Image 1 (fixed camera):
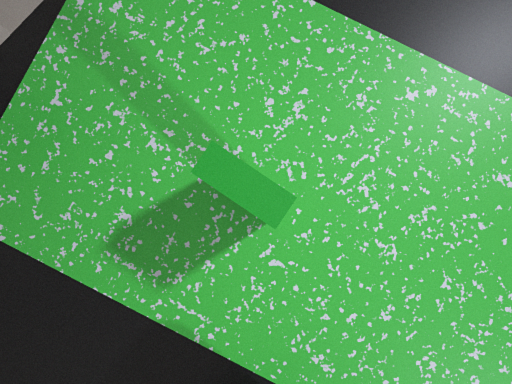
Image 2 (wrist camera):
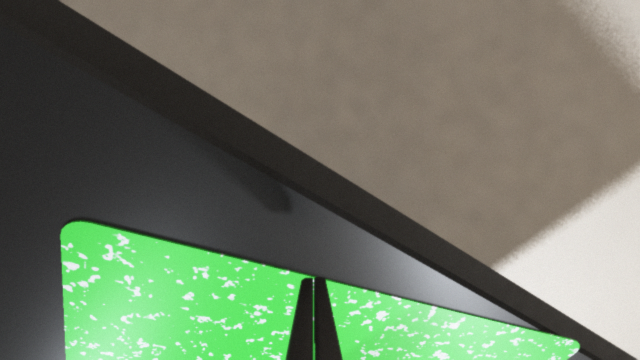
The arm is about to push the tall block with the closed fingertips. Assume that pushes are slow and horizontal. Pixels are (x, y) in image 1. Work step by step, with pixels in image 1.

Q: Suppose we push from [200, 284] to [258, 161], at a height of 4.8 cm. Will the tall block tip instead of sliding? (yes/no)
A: Center of mass: [246, 189]
The push is 4.8 cm up, and the edge of the base is 0.9 cm past the center of mass.
Tipping takes table friction over about 0.2, and most tables have more.
Answer: yes
